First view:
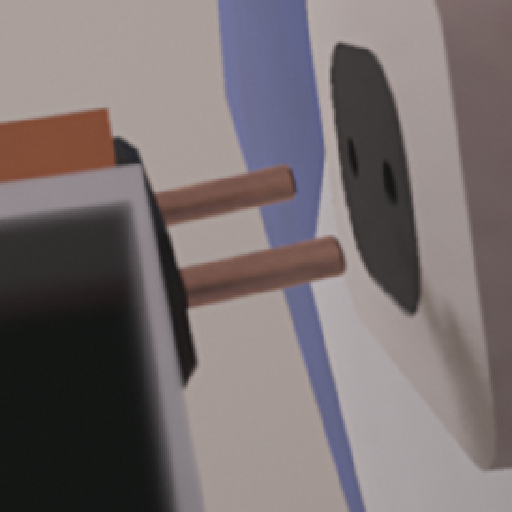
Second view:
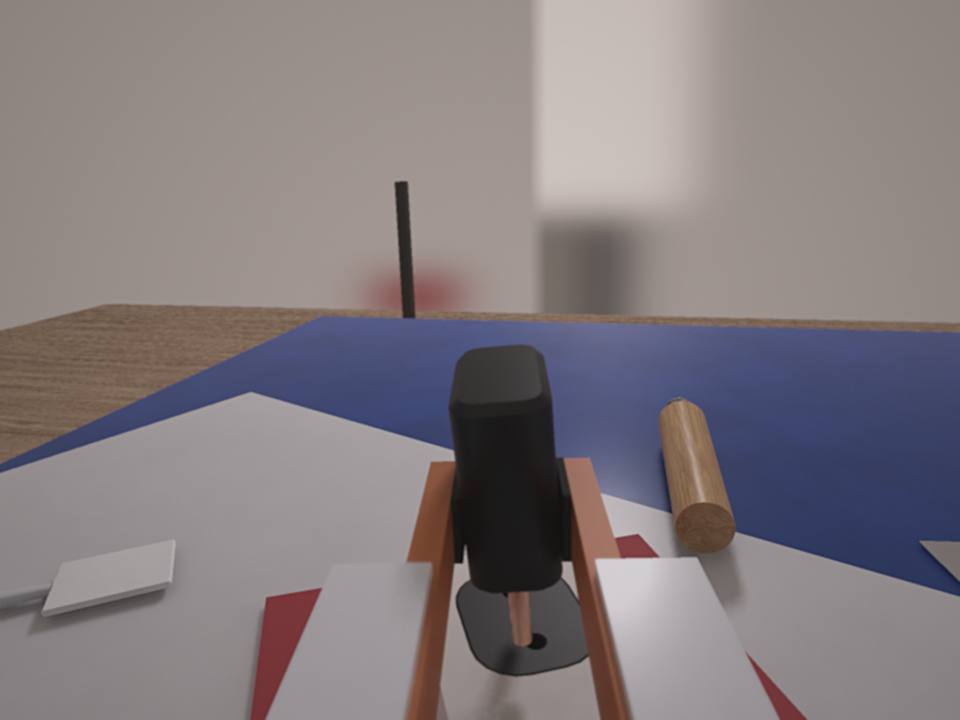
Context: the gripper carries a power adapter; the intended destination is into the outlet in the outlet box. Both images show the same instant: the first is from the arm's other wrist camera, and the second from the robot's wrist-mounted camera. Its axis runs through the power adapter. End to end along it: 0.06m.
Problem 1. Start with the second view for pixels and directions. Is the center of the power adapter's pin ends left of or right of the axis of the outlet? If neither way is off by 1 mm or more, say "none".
none
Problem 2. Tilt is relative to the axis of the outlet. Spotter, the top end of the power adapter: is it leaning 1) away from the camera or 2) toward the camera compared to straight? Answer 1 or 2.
2
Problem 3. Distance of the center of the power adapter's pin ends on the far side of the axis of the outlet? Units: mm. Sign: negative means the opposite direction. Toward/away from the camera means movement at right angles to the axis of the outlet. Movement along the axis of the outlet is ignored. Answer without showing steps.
-8.4
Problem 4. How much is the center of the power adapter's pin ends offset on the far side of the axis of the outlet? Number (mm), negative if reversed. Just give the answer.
-8.4
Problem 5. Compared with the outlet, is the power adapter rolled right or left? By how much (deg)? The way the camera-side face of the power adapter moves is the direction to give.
16° left
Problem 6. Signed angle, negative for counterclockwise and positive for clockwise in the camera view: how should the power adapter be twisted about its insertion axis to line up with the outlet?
-16°
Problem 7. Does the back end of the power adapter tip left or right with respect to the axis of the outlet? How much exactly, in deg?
4° left
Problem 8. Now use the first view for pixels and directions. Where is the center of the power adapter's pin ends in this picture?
(315, 215)
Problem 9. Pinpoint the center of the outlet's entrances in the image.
(370, 170)
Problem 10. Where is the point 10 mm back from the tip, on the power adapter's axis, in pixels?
(230, 233)
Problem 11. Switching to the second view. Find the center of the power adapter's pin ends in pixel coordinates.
(521, 608)
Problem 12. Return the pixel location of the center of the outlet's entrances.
(523, 614)
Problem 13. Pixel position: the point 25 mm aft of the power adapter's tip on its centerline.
(512, 517)
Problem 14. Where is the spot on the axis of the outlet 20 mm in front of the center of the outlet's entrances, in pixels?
(522, 544)
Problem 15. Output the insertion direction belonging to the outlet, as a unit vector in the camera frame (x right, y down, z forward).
[0.02, 0.96, 0.27]
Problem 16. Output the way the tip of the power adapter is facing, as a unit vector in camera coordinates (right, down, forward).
[0.09, 0.93, 0.34]
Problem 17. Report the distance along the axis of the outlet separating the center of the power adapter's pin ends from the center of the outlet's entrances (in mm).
8.4
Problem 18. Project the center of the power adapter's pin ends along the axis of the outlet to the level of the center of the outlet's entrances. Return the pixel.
(521, 638)
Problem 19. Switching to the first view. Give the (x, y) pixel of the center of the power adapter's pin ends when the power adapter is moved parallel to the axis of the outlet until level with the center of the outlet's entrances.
(389, 206)
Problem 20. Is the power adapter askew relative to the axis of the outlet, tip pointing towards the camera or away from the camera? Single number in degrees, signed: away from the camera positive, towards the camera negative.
2
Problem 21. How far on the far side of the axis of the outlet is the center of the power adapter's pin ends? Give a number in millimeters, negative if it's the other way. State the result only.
-7.1
